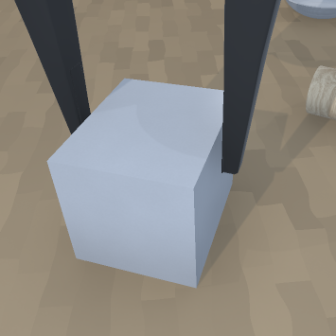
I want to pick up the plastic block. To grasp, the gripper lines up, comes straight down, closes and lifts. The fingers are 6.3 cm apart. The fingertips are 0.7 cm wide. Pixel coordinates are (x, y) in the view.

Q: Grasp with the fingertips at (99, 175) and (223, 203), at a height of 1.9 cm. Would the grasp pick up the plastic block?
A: Yes.
